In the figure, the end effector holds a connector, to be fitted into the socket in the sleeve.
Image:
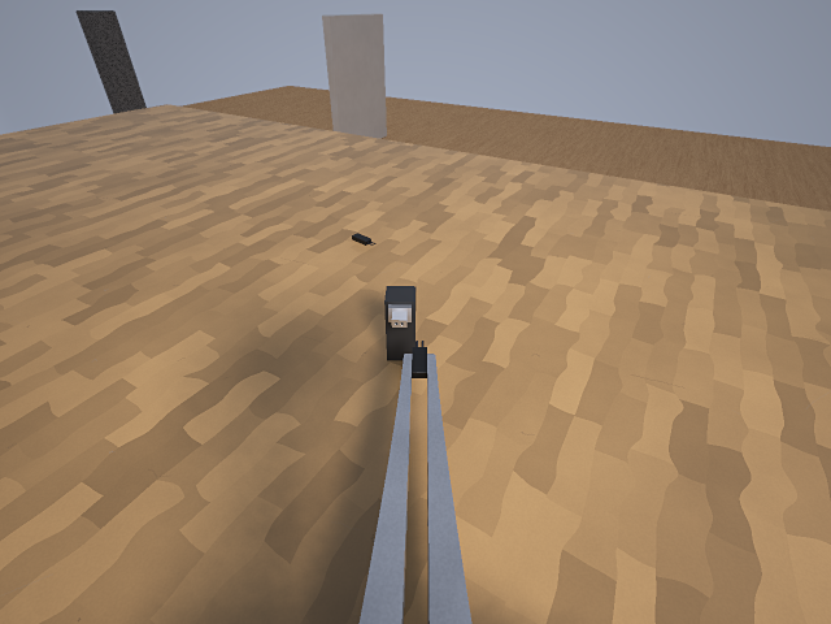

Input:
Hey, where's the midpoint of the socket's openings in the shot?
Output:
(399, 323)
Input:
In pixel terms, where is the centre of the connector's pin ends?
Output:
(419, 341)
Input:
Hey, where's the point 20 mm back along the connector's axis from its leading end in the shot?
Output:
(419, 373)
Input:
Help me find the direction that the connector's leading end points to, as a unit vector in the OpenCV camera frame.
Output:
[0.01, -0.58, 0.81]
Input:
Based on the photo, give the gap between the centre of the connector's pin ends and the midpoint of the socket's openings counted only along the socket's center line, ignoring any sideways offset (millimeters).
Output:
9.9 mm
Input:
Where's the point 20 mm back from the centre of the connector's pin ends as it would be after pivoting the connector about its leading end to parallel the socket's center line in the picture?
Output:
(419, 373)
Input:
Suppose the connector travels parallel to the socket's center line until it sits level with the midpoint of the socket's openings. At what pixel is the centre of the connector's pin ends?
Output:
(420, 327)
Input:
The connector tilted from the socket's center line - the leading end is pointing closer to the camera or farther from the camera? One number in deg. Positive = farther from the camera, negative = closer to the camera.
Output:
0
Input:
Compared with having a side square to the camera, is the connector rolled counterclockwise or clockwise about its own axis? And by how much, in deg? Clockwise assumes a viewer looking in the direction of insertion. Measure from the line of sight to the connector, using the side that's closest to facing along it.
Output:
Hard to tell from this view: probably between 8 degrees clockwise and 40 degrees counterclockwise. A closer look or another angle would help.
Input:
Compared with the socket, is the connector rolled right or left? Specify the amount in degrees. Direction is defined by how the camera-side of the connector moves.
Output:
Unclear from this view: somewhere between 17 degrees left and 31 degrees right. I'd look again from closer, or from another side.
